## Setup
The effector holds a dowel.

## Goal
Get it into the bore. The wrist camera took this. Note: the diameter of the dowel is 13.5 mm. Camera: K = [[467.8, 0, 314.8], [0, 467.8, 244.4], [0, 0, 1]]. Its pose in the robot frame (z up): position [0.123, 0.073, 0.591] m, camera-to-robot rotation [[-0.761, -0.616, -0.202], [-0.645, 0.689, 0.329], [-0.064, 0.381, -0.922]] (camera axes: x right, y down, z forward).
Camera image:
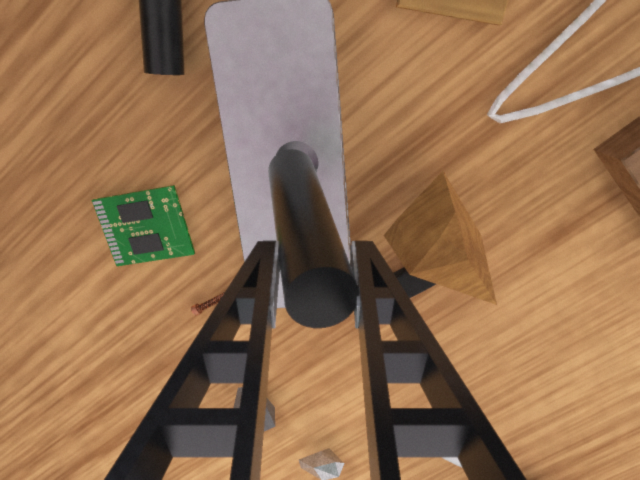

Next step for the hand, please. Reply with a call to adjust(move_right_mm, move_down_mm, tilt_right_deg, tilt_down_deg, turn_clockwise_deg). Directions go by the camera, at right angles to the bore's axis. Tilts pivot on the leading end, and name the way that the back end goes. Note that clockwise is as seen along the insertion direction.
adjust(-0.4, 1.7, -11, -8, 0)
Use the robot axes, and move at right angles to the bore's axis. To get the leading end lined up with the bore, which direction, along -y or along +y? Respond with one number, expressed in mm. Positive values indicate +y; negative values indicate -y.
2
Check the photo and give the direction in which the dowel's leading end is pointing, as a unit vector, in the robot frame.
[0.23, 0.03, -0.97]
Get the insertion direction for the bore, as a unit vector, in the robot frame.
[0.00, 0.00, -1.00]
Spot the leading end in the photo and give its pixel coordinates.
[291, 171]
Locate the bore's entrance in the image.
[296, 163]
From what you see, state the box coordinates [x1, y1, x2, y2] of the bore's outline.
[274, 141, 318, 184]
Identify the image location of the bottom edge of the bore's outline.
[296, 184]
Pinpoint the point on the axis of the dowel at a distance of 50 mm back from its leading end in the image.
[313, 261]
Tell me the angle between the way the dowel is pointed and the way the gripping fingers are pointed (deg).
14 degrees
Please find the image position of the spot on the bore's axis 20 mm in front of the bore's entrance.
[289, 178]
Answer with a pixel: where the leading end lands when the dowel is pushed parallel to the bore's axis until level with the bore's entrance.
[297, 158]
